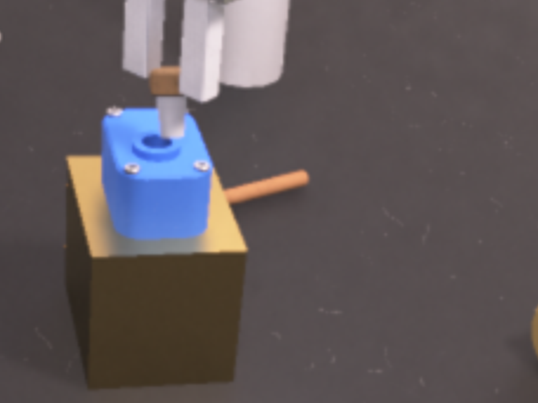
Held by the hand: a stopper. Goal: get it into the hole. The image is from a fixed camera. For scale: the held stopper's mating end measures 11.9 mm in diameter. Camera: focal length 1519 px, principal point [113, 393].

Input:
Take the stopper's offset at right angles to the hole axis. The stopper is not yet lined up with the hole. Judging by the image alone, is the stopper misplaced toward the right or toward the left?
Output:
Toward the right

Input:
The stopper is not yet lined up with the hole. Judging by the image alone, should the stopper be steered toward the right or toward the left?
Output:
Toward the left

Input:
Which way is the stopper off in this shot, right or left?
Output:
It's off to the right.

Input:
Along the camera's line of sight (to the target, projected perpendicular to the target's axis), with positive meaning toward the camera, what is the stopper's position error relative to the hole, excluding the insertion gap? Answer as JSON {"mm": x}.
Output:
{"mm": 5.0}

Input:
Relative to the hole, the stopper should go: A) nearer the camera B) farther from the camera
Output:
B

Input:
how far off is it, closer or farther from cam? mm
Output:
closer, 5.0 mm

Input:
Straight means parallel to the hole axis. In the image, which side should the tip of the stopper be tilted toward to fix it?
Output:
Left

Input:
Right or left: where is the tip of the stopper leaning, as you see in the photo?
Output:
right

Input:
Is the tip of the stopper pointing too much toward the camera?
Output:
Yes
